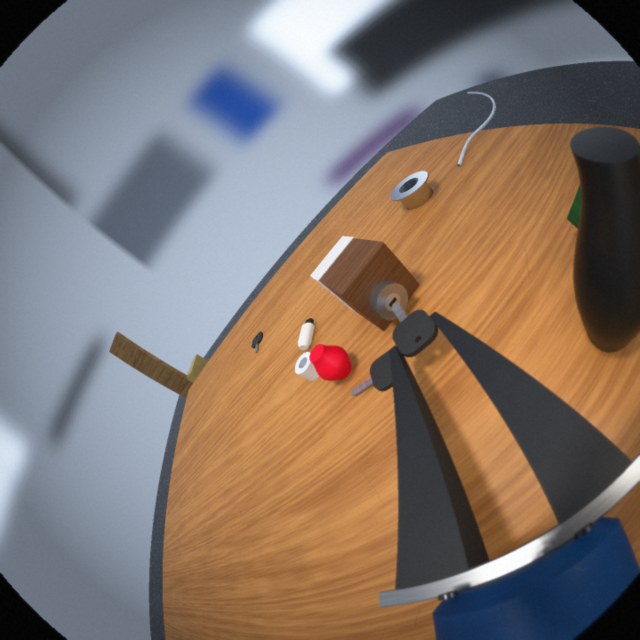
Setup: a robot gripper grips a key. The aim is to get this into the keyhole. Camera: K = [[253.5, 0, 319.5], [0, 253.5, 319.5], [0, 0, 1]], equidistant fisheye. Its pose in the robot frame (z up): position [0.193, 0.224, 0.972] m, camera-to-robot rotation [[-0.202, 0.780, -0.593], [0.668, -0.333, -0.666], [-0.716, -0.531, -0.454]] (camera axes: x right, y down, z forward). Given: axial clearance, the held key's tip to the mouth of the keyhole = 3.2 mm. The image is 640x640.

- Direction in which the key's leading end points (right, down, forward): [-0.12, -0.55, 0.83]
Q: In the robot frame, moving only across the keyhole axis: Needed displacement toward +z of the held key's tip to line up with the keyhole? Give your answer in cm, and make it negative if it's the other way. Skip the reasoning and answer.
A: 0.0
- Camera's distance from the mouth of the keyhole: 17.2 cm
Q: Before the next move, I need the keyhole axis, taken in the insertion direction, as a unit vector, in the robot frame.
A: [-0.72, -0.69, 0.00]
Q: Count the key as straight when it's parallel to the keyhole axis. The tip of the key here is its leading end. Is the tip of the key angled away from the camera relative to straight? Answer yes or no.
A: yes
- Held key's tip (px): [394, 304]
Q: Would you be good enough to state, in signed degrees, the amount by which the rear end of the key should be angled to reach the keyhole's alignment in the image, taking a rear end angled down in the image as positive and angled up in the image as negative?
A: -17°
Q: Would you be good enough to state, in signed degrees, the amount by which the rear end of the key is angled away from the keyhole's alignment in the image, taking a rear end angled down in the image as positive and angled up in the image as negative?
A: +17°
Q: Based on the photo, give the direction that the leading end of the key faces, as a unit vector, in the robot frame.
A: [-0.90, -0.45, 0.00]
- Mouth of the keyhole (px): [392, 302]
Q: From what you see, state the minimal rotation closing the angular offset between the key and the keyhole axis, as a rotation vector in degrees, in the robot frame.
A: [0, 0, 17]
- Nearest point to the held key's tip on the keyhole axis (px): [395, 303]
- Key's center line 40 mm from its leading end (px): [420, 341]
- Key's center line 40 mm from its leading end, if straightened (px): [435, 325]
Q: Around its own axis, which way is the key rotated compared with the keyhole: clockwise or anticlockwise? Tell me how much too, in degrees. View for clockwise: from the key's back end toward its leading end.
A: Hard to tell from this view: probably between 10° clockwise and 21° anticlockwise. I'd look again from closer, or from another side.
